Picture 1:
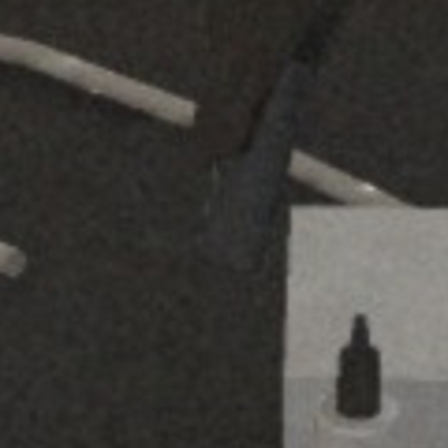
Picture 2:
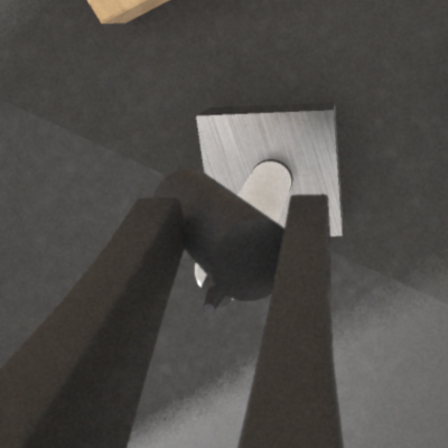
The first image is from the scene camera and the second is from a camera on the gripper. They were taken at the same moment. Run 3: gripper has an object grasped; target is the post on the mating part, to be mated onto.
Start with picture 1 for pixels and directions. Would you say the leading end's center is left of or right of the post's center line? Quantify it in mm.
Left, 18.1 mm
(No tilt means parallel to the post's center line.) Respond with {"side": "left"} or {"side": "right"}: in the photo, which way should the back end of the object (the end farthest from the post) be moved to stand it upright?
{"side": "left"}
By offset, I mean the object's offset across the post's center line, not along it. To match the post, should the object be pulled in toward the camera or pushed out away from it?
Pulled in
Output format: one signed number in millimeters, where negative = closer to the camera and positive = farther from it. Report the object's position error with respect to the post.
9.0
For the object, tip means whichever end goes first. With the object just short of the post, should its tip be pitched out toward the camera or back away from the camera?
Back away from the camera
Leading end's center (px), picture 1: (228,265)
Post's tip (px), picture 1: (360,317)
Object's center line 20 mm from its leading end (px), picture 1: (262,123)
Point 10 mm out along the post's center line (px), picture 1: (362,254)
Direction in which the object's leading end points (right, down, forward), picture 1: [-0.23, 0.97, 0.12]
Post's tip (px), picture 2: (208,309)
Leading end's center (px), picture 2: (187,200)
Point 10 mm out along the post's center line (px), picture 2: (193,339)
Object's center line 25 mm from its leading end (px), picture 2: (241,249)
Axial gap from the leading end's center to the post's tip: 2.5 mm
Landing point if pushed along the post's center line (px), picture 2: (191,195)
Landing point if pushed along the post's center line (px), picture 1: (228,281)
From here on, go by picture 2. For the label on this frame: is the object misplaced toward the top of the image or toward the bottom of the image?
Top
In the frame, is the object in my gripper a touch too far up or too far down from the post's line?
up
